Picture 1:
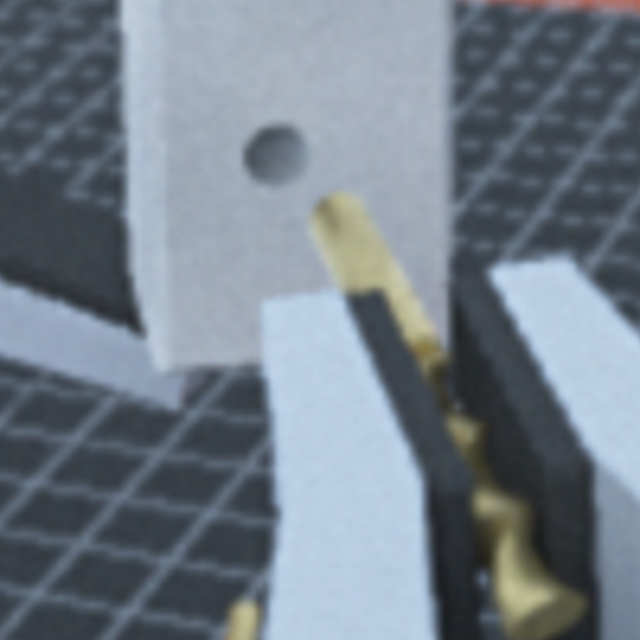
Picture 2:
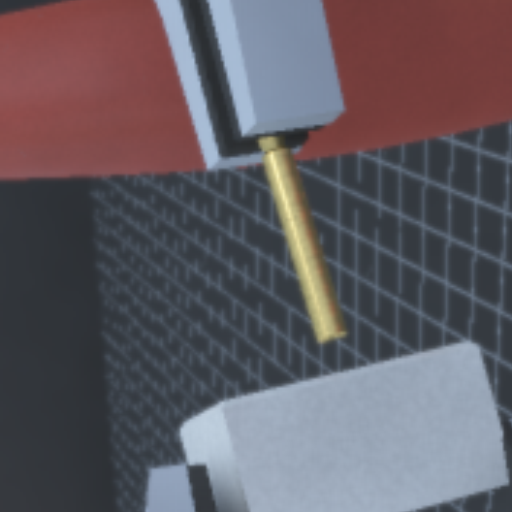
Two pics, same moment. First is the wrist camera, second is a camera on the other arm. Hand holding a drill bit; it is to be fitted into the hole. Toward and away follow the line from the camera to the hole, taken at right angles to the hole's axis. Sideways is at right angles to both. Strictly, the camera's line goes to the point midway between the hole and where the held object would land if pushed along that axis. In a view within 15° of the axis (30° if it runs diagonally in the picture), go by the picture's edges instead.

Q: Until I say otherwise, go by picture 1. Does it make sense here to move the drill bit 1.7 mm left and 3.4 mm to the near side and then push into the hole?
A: Yes. It's already straight, so go ahead.
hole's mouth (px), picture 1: [277, 155]
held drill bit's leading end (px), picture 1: [338, 219]
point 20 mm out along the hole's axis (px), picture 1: [335, 284]
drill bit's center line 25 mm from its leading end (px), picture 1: [425, 385]
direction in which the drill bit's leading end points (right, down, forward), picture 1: [-0.05, -0.37, 0.93]
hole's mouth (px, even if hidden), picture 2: [333, 378]
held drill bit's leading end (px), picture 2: [333, 339]
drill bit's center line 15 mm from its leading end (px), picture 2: [295, 213]
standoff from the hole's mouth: 4.6 mm
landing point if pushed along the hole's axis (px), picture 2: [344, 378]
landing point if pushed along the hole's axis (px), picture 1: [324, 191]
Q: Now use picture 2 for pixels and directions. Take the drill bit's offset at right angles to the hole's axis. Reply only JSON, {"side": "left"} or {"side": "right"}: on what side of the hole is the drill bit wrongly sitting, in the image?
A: {"side": "right"}
